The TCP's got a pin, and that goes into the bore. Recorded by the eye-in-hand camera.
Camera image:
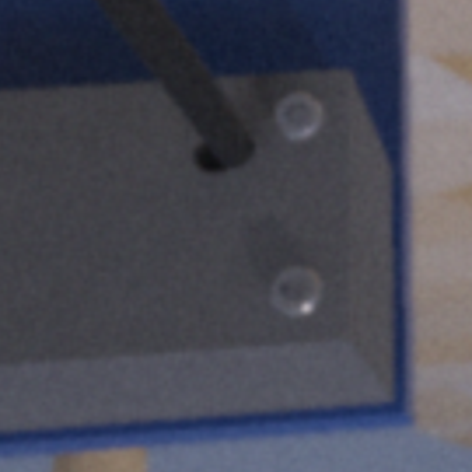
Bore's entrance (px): (215, 152)
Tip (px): (236, 149)
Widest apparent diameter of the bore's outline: 46 px
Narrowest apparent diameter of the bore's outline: 40 px
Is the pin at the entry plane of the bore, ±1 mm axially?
Yes
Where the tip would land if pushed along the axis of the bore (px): (237, 150)
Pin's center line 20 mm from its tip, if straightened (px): (190, 82)
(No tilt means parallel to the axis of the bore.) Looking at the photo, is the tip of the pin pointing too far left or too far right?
It's pointing too far right.
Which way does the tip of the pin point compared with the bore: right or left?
Right
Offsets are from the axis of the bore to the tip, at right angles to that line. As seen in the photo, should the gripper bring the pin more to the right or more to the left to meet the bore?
It should bring it more to the left.
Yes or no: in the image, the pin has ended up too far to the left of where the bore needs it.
No
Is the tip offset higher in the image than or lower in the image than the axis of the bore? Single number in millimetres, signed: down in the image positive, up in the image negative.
-0.3
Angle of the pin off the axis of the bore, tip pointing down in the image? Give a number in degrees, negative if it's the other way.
1
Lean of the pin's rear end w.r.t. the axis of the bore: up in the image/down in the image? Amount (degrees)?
1° up
